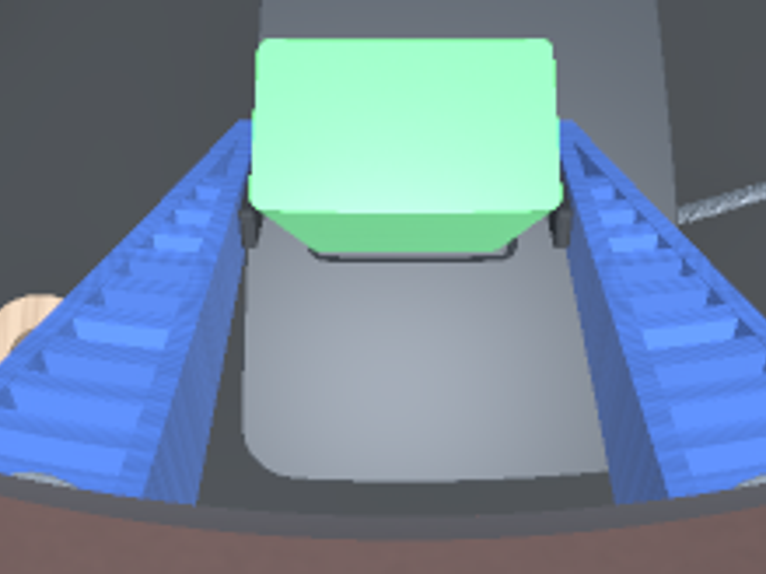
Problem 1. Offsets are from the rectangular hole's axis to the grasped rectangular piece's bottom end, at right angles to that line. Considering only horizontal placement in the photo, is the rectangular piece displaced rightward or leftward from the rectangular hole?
It's displaced leftward.
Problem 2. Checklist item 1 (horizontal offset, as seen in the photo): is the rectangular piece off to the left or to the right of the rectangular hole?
Left
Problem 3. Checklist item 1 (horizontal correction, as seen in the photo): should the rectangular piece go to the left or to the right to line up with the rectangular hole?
Right
